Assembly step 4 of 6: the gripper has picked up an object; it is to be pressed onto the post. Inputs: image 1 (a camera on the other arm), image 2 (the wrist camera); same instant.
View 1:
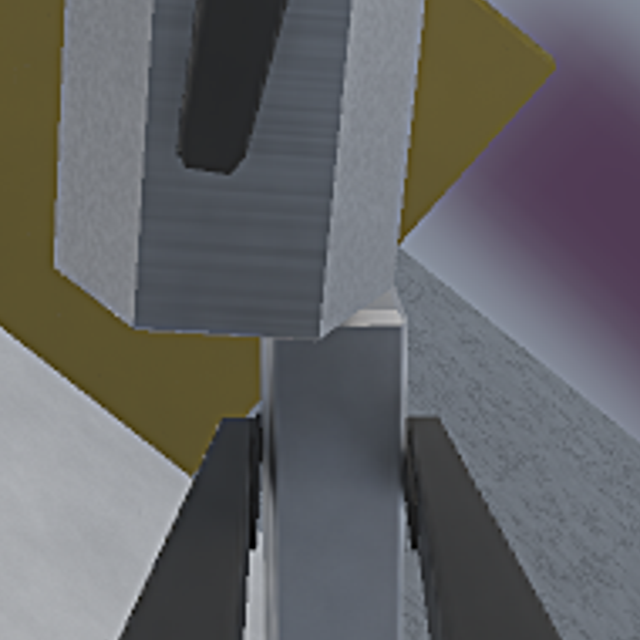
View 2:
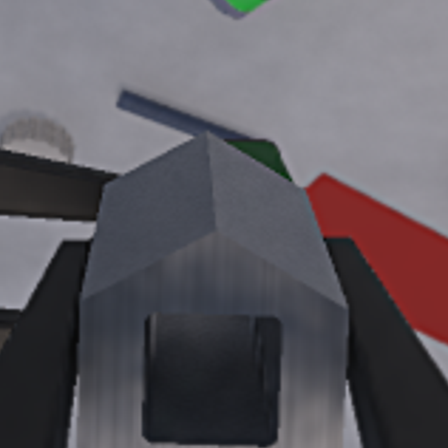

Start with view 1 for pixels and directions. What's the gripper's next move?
Swing the object's back end 5° left, pivoting on its leading end. Shift the object 10 mm right and 9 mm away from the camera. Then guide it straight on.
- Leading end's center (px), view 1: (224, 279)
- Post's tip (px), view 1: (331, 289)
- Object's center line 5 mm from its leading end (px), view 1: (228, 225)
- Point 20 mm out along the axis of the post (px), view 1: (331, 80)
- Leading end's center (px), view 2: (203, 243)
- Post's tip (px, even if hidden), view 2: (267, 313)
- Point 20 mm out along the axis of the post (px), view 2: (277, 356)
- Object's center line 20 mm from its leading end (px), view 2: (206, 294)
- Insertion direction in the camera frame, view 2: [0.03, -0.04, 1.00]
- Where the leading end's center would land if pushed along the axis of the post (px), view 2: (202, 235)
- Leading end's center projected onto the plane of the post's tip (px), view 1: (225, 329)
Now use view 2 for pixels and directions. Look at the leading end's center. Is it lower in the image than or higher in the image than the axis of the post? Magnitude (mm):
Higher, 10 mm
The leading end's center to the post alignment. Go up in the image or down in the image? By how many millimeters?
Down, 10 mm
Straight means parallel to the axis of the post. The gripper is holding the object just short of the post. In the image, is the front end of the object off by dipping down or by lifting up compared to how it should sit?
up
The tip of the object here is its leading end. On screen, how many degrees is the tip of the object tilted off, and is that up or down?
5°, up
